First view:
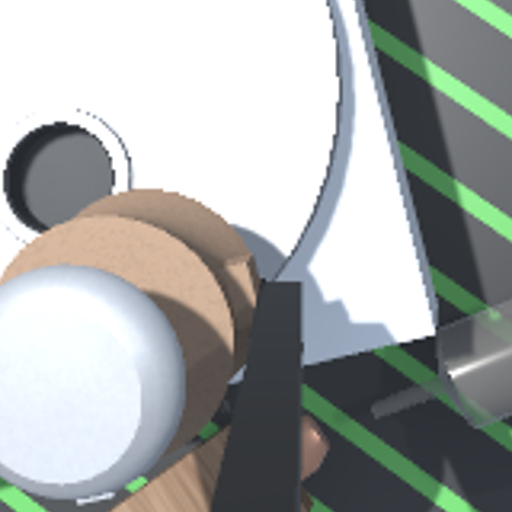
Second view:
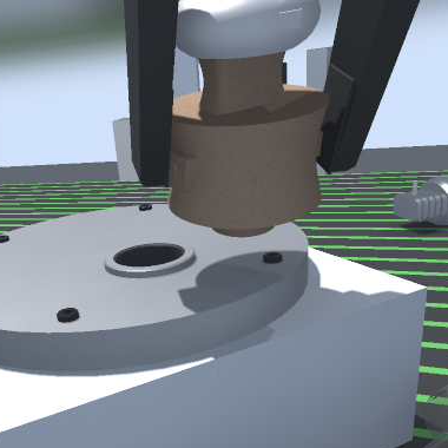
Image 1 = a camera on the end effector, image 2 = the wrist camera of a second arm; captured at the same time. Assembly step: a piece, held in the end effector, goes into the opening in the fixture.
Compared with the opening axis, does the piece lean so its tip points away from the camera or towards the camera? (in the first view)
towards

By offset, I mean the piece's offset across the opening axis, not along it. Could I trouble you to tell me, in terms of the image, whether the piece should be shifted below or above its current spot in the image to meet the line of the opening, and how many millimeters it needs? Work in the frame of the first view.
Above, 22.2 mm

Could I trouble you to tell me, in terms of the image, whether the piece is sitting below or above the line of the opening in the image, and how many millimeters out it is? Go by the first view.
Below, 22.2 mm

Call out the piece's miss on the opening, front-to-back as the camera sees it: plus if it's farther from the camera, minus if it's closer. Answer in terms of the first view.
-18.5 mm

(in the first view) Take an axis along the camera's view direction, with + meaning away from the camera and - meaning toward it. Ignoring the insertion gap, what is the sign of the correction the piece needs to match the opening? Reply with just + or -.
+

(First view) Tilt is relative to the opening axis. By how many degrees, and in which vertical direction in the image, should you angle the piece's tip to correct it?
9° down
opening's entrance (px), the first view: [58, 179]
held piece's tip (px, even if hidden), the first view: [162, 288]
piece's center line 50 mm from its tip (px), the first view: [60, 389]
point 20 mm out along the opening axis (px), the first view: [19, 179]
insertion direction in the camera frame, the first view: [0.07, 0.09, 0.99]
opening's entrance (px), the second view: [148, 254]
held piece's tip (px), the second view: [242, 222]
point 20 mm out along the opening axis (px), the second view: [141, 185]
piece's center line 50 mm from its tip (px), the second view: [242, 2]
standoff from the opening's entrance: 10.4 mm
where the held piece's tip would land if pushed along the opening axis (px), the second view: [244, 260]
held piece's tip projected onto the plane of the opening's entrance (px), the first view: [176, 283]
